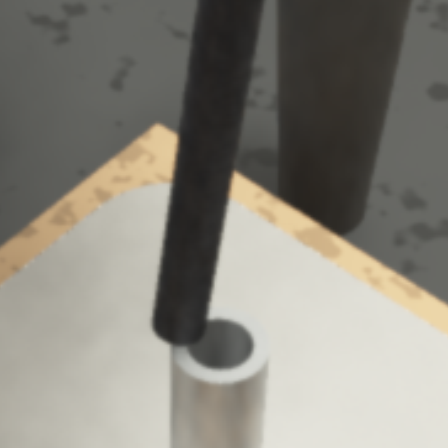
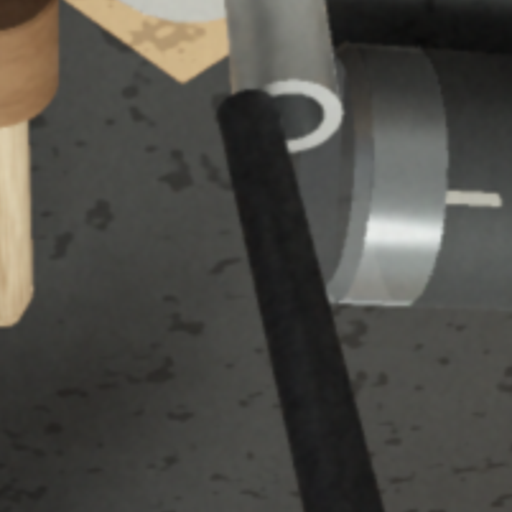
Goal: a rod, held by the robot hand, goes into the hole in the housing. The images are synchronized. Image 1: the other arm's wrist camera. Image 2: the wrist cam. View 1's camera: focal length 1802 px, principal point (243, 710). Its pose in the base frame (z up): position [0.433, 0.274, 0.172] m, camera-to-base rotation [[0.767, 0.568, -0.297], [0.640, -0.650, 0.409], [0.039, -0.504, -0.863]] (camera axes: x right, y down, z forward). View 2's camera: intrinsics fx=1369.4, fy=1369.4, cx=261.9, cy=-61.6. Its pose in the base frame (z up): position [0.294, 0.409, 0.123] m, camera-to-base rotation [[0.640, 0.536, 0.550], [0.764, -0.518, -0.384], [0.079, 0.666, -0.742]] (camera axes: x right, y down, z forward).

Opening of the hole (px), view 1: (220, 344)
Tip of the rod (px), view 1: (178, 328)
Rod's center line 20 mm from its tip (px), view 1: (206, 152)
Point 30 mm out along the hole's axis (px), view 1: (231, 71)
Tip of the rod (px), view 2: (246, 107)
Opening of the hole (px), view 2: (288, 117)
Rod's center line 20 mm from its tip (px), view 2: (296, 317)
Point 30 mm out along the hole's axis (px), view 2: (330, 463)
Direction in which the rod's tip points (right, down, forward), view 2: [-0.19, -0.65, 0.74]
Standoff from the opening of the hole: 0.4 mm
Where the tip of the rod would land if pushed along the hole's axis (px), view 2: (245, 103)
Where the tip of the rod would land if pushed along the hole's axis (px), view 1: (178, 331)
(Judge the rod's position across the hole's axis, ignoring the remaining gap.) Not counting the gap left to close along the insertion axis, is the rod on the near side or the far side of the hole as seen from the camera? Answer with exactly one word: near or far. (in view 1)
far
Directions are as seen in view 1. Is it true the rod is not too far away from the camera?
No
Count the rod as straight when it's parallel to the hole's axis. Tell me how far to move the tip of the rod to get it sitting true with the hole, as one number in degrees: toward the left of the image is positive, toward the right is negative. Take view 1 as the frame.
-6°
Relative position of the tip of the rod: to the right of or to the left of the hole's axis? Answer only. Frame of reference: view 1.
Left
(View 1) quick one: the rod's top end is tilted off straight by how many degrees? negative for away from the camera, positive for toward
-2°
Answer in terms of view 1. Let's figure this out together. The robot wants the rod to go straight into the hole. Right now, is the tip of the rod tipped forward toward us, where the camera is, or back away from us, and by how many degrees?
Forward toward us, 2 degrees.
